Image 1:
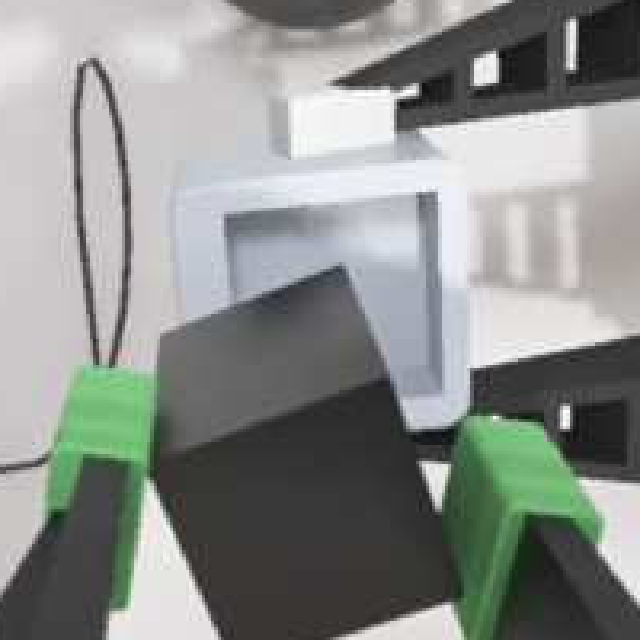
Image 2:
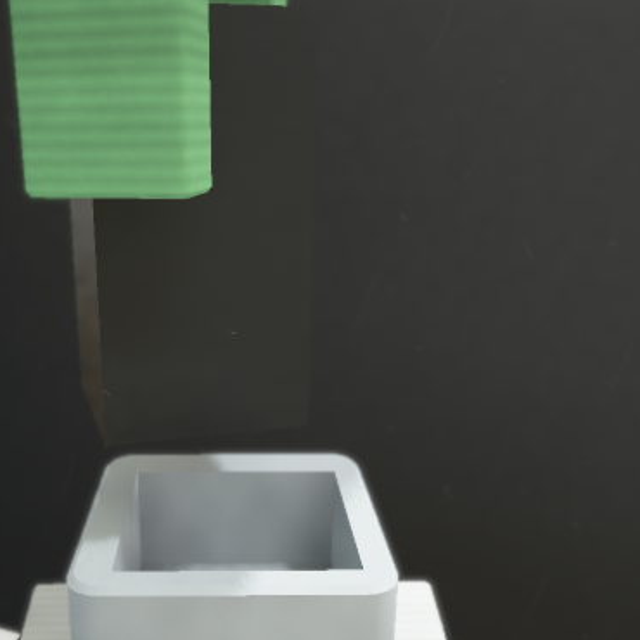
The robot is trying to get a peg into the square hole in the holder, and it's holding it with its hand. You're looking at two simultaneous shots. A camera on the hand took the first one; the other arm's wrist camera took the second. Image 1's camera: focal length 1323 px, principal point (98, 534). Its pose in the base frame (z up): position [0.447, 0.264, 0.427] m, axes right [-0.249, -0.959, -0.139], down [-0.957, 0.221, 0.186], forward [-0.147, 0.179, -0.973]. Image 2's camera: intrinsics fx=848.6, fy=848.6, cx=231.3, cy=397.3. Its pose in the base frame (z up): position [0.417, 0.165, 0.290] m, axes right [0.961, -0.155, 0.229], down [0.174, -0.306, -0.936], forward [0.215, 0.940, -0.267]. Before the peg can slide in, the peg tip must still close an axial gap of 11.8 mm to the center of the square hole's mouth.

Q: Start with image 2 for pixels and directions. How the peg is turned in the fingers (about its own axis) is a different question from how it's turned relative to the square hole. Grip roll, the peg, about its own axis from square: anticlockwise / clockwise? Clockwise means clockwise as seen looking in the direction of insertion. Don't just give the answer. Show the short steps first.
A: Across its tip, its midline runs from (92, 412) to (275, 395)
Square in the fingers, that would run from (98, 397) to (278, 410)
So it's rolled about 29° anticlockwise
=> anticlockwise
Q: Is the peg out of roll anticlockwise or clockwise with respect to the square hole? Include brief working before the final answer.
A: Across its tip, its midline runs from (92, 412) to (275, 395)
Matched to the square hole, that would run from (92, 404) to (280, 403)
So it's rolled about 16° anticlockwise
=> anticlockwise
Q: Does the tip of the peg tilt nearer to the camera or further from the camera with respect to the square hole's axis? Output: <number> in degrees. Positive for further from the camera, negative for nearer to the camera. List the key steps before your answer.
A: Tip at (186, 403)
20 mm back along its center line: (182, 245)
If it were straight, that would be at (182, 245)
The difference has a component of 0.0 px further from the camera
At about 1.18 px/mm, that's 0.0 / 1.18 = 0.0 mm
Its back end leans asin(0.0 / 20) = 0° that way
=> 0
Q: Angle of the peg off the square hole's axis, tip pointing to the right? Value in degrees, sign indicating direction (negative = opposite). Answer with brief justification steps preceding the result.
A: Tip at (186, 403)
20 mm back along its center line: (182, 245)
If it were straight, that would be at (182, 245)
The difference has a component of 0.0 px to the right
At about 8.38 px/mm, that's 0.0 / 8.38 = 0.0 mm
Its back end leans asin(0.0 / 20) = 0° that way
=> 0
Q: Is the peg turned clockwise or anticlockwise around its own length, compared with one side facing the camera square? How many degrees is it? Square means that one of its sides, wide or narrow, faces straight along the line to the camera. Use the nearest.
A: anticlockwise, 13°
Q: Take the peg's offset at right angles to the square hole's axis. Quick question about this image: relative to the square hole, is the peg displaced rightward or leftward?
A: It's displaced leftward.
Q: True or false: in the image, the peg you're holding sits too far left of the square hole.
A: True
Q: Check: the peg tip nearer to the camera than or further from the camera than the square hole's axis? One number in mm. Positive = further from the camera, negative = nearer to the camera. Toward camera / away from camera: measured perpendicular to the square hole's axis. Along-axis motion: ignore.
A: 8.0
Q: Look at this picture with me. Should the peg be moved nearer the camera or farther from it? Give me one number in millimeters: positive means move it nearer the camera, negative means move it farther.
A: +8.0 mm
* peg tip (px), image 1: (283, 385)
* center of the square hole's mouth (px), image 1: (335, 306)
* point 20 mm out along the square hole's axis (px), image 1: (350, 349)
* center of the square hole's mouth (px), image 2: (236, 515)
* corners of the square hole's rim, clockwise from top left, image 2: (137, 472), (334, 471), (364, 570), (111, 571)
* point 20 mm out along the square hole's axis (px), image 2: (236, 357)
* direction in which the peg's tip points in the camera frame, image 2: [0.01, 0.95, 0.31]
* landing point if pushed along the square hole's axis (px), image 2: (188, 488)
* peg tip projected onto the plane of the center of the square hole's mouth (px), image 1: (278, 358)
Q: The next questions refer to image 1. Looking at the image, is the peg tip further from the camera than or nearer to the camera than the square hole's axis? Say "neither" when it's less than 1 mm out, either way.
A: further
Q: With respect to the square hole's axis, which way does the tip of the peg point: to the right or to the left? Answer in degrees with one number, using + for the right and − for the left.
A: 0
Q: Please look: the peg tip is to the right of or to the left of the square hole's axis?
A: left
